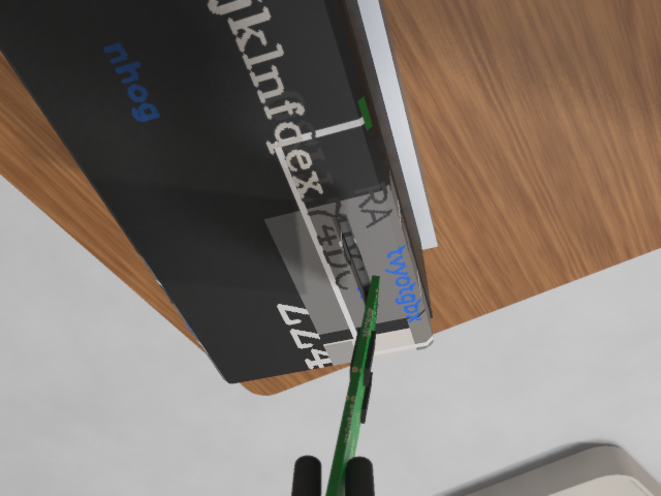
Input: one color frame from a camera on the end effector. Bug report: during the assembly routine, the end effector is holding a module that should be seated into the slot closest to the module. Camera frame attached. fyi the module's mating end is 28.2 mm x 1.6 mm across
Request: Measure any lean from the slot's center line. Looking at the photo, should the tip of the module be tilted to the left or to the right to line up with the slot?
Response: To the left.
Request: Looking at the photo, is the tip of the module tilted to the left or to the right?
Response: To the right.
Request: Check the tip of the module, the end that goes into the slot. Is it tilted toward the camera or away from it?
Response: Toward the camera
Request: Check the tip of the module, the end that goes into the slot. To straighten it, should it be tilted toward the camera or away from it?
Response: Away from it
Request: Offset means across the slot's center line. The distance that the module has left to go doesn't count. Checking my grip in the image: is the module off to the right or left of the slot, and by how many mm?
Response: Right, 3.5 mm
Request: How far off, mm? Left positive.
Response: -3.5 mm
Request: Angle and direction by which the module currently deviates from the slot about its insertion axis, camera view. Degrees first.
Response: 18° clockwise
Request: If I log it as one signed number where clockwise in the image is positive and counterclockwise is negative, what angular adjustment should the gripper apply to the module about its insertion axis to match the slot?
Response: -18°
